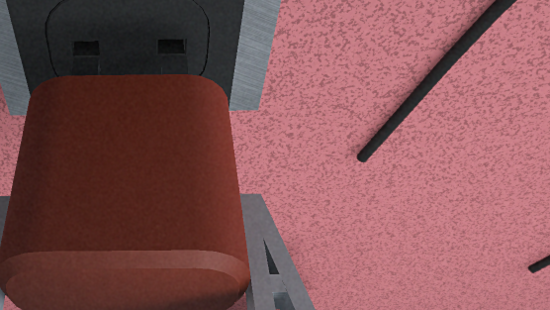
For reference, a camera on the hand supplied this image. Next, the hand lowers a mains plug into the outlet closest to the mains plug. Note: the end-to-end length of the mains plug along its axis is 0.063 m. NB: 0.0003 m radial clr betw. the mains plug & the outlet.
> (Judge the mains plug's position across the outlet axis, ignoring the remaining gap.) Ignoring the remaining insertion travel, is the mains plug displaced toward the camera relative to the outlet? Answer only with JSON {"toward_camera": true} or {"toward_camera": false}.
{"toward_camera": false}

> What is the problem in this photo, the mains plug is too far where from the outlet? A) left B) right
B
